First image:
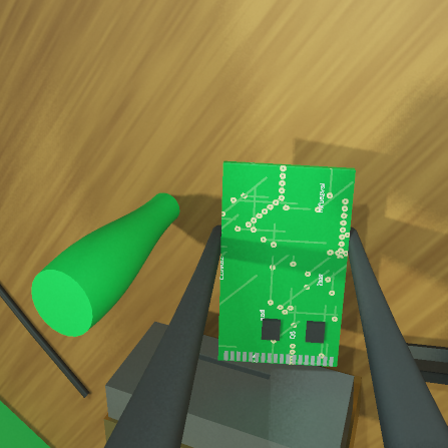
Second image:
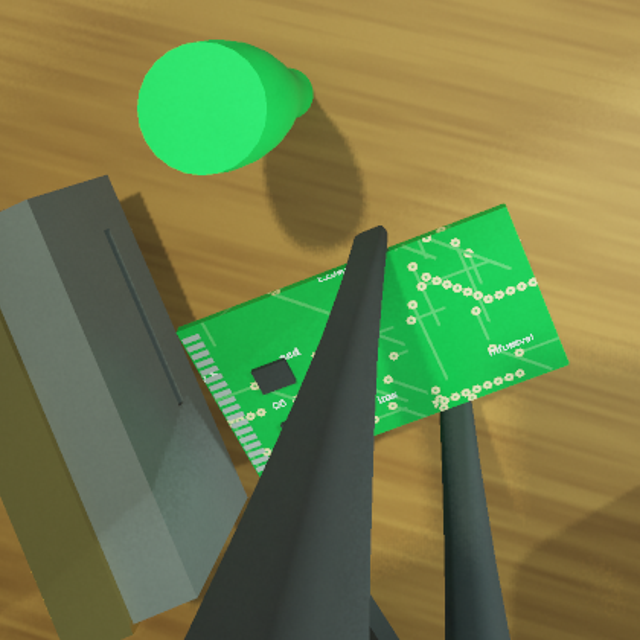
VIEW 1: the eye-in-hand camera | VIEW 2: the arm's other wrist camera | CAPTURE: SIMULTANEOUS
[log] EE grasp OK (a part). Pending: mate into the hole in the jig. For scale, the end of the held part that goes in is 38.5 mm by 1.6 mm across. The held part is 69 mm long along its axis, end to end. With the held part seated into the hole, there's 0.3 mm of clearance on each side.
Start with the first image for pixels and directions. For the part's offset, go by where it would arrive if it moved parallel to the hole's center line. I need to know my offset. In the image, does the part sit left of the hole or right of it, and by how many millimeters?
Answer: Right of it, 20.3 mm
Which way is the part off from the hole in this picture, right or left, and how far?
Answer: Right, 20.3 mm
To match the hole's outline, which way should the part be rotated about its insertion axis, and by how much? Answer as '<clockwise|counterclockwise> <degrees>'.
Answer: clockwise 17
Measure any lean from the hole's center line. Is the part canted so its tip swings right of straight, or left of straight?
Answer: Left
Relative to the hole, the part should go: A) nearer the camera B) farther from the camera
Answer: B
